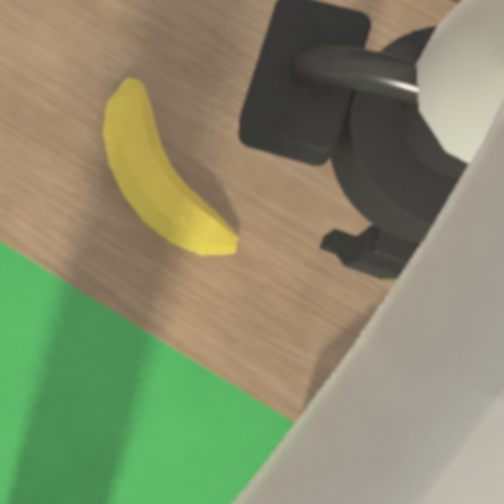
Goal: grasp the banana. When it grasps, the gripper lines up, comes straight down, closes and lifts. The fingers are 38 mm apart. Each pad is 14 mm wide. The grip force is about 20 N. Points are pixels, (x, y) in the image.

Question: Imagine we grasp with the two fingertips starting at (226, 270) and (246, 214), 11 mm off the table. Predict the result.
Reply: It slips out of the fingers as they lift.
